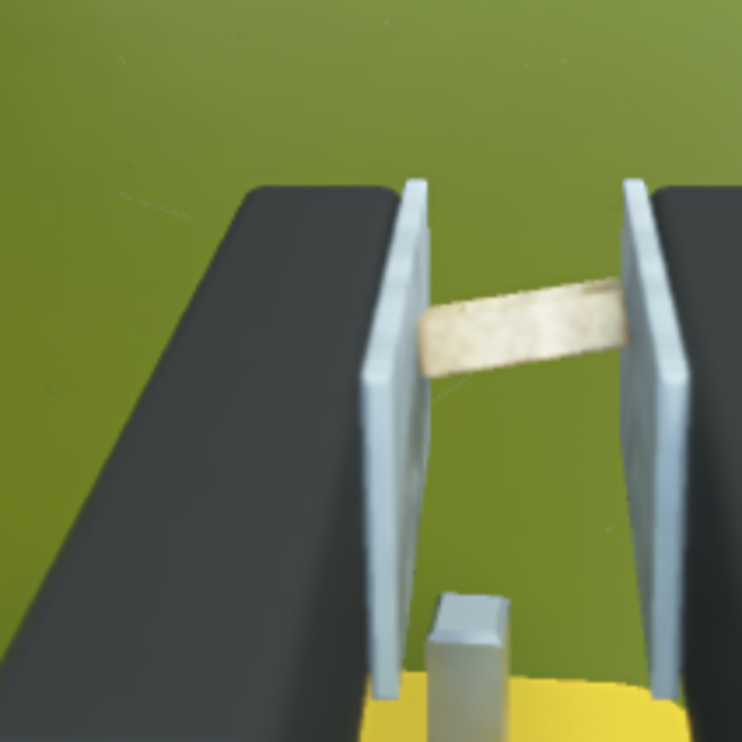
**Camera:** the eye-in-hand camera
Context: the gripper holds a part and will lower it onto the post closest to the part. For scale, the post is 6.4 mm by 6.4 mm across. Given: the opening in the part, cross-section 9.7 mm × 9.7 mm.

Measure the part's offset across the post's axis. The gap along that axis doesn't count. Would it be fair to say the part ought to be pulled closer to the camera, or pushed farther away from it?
pushed

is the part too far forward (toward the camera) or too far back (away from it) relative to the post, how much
too far forward, 2 mm

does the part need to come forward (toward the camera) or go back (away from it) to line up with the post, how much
back, 2 mm

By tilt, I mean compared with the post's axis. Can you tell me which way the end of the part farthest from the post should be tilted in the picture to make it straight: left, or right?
Right

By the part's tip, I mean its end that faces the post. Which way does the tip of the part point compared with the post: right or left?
Right

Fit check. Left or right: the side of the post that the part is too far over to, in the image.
Right

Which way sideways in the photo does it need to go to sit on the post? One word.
left

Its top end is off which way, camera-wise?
Away from the camera.

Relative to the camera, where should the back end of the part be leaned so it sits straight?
Toward the camera

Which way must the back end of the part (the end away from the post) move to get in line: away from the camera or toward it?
Toward it
